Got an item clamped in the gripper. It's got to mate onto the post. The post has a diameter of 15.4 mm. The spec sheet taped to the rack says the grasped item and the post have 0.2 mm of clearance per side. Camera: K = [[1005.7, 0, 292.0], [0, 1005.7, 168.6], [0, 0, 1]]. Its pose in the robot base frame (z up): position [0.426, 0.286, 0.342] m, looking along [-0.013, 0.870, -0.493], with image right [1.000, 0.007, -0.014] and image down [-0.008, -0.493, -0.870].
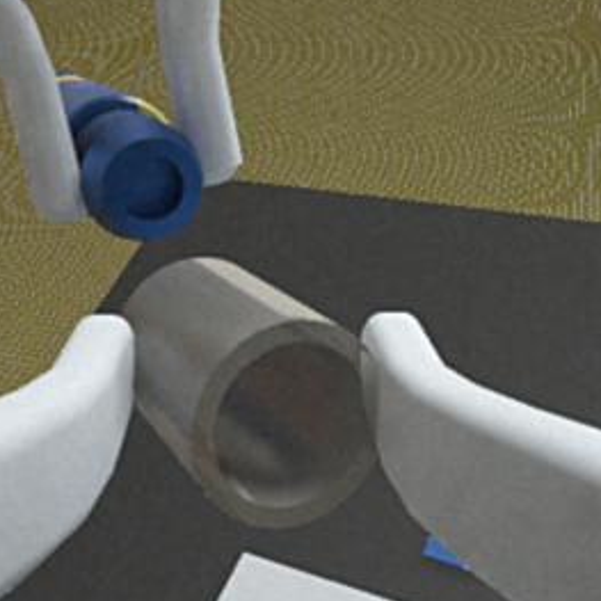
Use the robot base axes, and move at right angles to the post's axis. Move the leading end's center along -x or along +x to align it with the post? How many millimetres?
-x, 4 mm
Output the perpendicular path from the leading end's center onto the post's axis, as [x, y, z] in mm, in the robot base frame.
[-3.8, 5.4, 17.2]
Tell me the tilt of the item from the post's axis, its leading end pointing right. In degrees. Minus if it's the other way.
-6
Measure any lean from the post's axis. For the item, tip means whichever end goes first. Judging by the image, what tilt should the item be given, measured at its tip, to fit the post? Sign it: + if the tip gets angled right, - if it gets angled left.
6°
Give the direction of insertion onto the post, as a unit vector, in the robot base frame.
[-0.32, 0.88, -0.35]
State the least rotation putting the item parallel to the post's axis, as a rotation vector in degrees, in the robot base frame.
[0, -2, -6]
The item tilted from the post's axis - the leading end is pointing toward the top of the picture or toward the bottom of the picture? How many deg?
0°
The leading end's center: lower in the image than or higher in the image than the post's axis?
Lower
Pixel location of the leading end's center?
(195, 340)
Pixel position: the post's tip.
(152, 188)
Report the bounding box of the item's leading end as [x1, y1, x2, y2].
[112, 257, 272, 421]
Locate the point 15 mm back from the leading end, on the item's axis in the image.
(240, 379)
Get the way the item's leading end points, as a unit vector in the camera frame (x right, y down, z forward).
[-0.40, -0.12, 0.91]
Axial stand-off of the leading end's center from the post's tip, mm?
Hard to tell when looking along the axis: about 0 to 7 mm. A side view would settle it.
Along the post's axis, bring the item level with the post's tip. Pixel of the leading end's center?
(189, 332)
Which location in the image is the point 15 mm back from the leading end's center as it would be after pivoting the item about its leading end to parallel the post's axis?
(226, 381)
